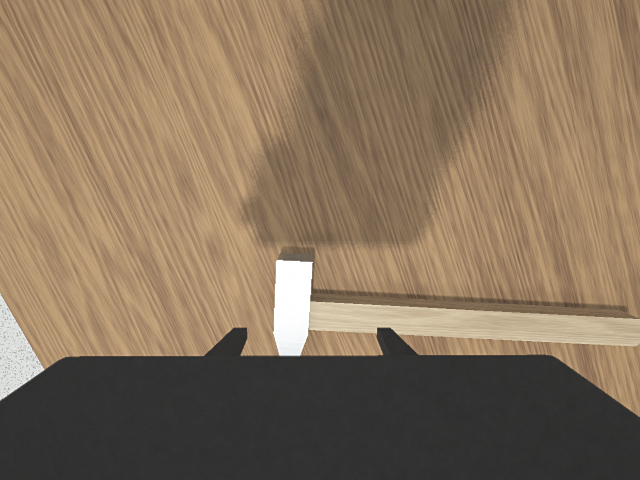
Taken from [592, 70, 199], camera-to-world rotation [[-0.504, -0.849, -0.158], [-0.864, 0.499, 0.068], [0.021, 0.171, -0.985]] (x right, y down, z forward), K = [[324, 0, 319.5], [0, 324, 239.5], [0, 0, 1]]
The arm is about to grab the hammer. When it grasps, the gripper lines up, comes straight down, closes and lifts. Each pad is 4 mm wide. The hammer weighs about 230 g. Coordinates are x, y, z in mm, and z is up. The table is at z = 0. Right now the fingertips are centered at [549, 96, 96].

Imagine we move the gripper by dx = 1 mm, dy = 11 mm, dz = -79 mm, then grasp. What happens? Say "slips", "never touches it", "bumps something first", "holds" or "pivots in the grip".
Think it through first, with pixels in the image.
Open fingertips: [257, 278] and [333, 278]
Their height above the table: 17 mm
Way in: clear.
The fingers overlap it by 3 mm from their tips.
Width at the pads: 19 mm
Once gripped, the pads press on it head-on.
Weight: about 230 g
Center of mass: [320, 309], 27 mm horizontally from the middle of where it's gripped
The pads can hold that.
Answer: holds

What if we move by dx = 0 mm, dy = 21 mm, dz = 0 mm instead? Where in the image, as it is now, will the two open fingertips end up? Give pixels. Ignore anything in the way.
[194, 362] and [322, 361]

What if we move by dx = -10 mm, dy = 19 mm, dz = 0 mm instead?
[217, 382] and [344, 381]

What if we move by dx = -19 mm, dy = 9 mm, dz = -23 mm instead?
[263, 353] and [367, 353]

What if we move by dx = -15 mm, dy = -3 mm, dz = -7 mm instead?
[280, 351] and [400, 351]

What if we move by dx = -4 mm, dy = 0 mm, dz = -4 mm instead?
[256, 337] and [380, 337]

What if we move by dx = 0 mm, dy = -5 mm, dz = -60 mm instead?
[278, 275] and [363, 275]

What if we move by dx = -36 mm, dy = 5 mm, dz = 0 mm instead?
[289, 419] and [412, 418]

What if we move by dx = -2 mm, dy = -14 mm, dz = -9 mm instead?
[288, 307] and [408, 307]
